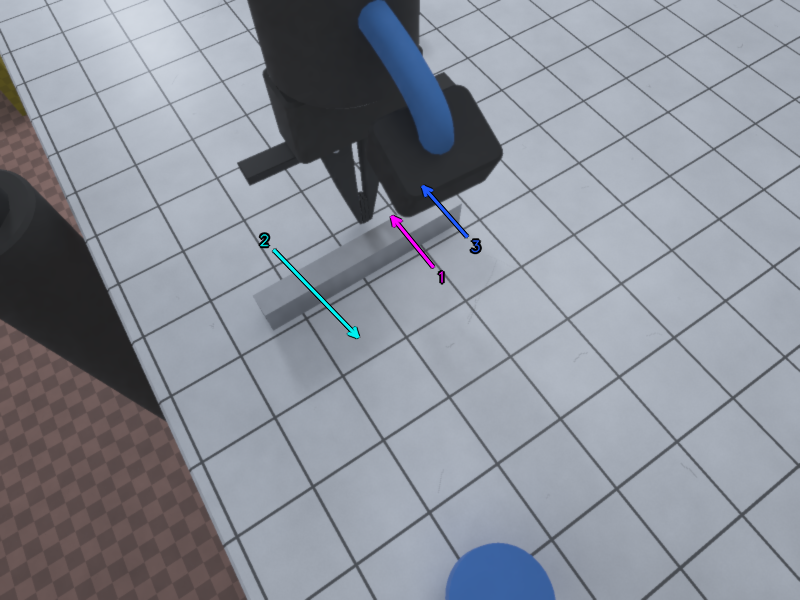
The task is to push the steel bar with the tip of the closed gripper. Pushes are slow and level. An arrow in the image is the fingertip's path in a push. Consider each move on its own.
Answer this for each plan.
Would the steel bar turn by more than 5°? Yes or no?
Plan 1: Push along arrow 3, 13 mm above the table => Yes
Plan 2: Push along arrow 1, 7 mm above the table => Yes
